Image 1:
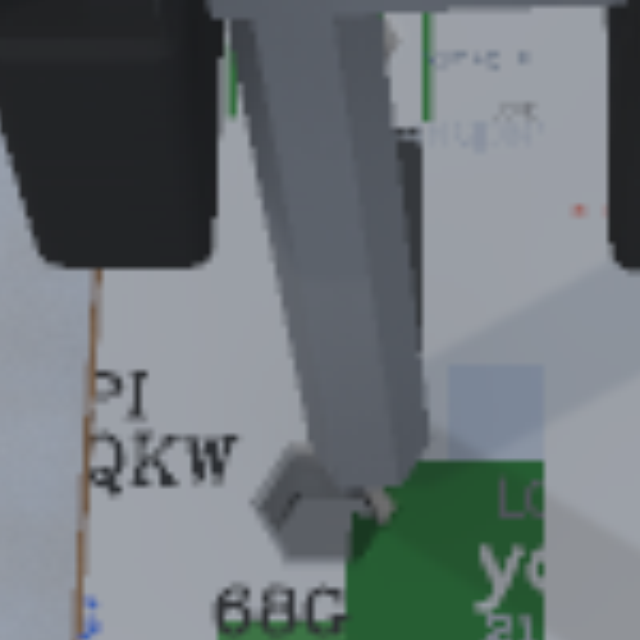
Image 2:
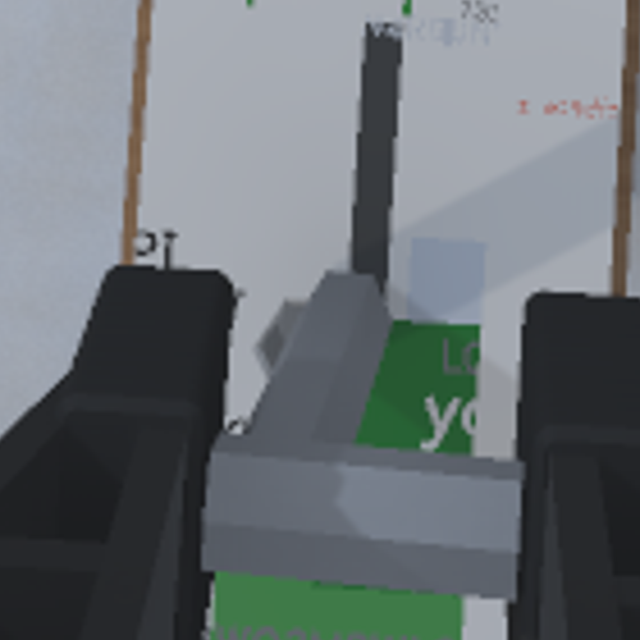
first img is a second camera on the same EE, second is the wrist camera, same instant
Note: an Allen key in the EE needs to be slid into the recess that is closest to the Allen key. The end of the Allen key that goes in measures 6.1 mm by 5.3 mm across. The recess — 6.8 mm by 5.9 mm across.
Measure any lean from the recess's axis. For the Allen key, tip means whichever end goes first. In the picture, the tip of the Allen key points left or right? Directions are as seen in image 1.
right
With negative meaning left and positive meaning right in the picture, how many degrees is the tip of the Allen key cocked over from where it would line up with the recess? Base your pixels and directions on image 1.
4°
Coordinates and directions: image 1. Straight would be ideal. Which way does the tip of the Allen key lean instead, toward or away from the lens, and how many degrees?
Toward the lens, 9°
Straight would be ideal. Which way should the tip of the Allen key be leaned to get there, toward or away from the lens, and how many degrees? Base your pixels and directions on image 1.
Away from the lens, 9°
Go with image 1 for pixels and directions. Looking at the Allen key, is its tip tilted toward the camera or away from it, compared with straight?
toward
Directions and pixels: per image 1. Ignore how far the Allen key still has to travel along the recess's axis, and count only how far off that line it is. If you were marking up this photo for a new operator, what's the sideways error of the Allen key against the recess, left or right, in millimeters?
Right, 2 mm
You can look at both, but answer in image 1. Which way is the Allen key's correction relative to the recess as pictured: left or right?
Left
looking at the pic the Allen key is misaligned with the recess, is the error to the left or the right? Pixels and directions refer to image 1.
to the right
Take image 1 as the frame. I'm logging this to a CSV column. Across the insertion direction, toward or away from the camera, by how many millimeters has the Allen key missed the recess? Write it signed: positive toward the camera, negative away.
-3
